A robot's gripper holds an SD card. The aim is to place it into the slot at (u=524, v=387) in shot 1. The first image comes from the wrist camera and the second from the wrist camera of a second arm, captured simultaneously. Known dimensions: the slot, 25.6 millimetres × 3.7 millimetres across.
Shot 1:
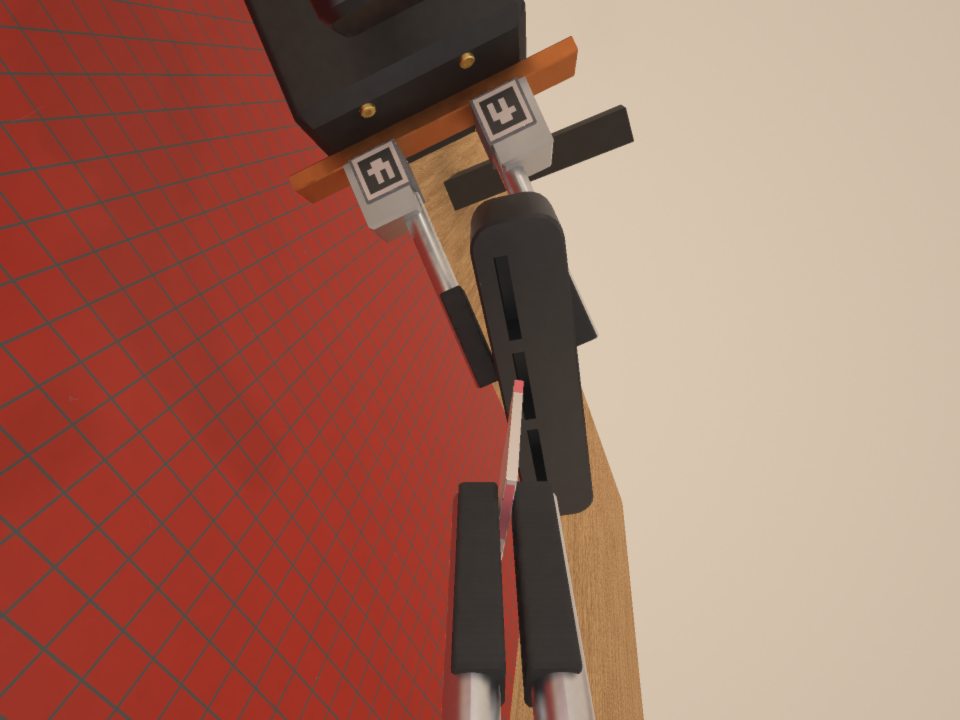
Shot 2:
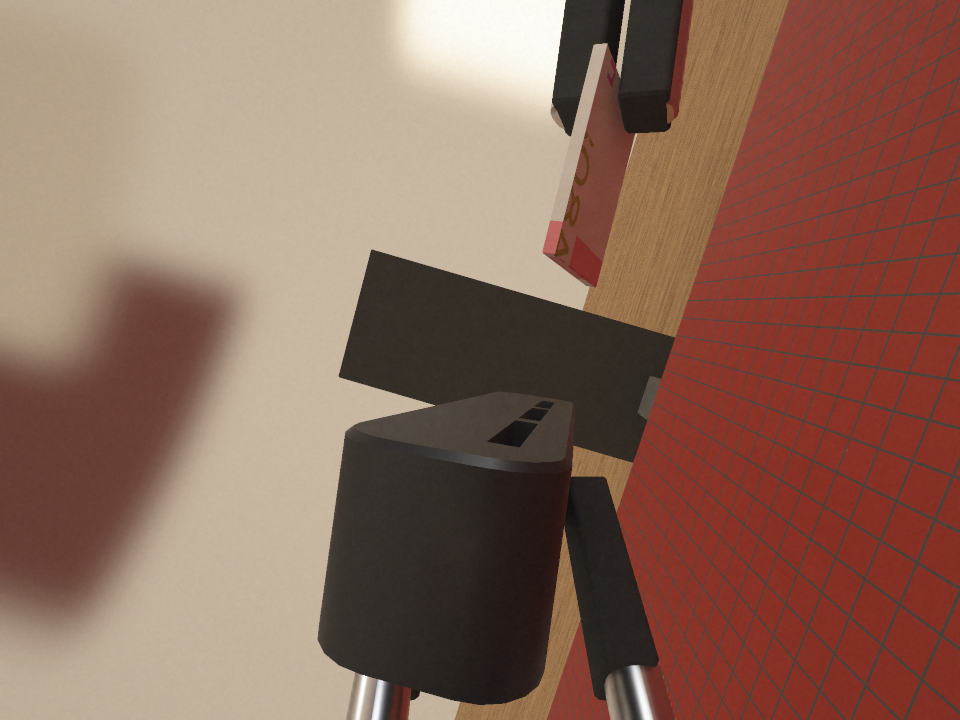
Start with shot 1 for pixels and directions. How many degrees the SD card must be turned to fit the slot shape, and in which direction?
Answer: 17° counterclockwise

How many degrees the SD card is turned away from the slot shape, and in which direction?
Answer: 17° clockwise

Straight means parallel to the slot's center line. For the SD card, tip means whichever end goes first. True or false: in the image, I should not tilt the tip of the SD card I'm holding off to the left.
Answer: False

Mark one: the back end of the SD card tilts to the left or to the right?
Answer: left

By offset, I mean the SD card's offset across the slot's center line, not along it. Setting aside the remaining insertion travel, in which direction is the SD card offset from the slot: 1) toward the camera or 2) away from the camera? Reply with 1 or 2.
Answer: 1

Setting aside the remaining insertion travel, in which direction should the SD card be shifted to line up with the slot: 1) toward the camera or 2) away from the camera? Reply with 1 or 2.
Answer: 2

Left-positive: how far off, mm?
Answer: 4 mm

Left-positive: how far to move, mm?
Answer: -4 mm

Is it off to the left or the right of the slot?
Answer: left

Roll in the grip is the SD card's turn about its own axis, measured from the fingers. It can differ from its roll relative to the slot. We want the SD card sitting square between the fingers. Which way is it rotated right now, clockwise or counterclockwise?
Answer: Right now it's rotated clockwise, by 6°.

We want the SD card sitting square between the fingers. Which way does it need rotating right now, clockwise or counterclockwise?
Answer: It needs rotating counterclockwise, by 6°.

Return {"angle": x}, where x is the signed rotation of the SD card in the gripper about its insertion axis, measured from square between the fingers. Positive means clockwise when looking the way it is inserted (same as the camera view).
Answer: {"angle": 6}
